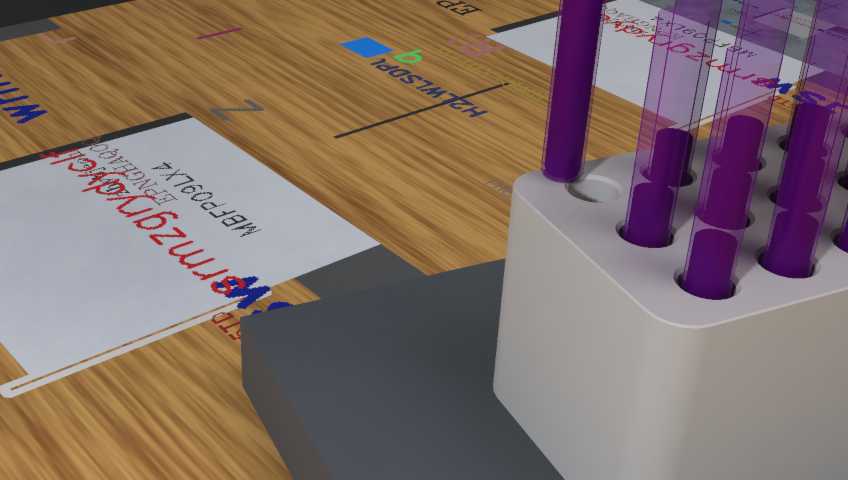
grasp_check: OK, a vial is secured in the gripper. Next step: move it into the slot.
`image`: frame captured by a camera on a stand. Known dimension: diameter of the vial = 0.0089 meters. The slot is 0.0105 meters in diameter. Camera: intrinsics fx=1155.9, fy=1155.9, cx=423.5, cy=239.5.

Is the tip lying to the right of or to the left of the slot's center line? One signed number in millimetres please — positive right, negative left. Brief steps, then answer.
Tip at (561, 173), slot at (594, 188)
Gap along the axis ≈ 0.1 mm
Pushed straight in, it lands at (561, 174)
Its miss has a component of 34.0 px left
Scale that way ≈ 4.9 px/mm
Offset = 34.0 / 4.9 = 6.9 mm
Final answer: -6.9
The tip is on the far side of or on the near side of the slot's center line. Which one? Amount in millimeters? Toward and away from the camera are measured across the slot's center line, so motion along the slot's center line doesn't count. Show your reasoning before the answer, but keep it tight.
Tip at (561, 173), slot at (594, 188)
Gap along the axis ≈ 0.1 mm
Pushed straight in, it lands at (561, 174)
Its miss has a component of 9.7 px to the far side
Scale that way ≈ 2.24 px/mm
Offset = 9.7 / 2.24 = 4.3 mm
Final answer: Far side, 4.3 mm
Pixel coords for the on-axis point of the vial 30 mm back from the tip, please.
(578, 37)
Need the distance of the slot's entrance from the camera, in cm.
23.8 cm
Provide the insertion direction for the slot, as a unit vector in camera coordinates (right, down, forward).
[-0.05, 0.86, 0.52]
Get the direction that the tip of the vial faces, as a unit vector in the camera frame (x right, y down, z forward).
[-0.05, 0.86, 0.52]
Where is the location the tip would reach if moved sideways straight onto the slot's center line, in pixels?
(594, 187)
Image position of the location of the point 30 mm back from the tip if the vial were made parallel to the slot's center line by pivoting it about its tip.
(578, 37)
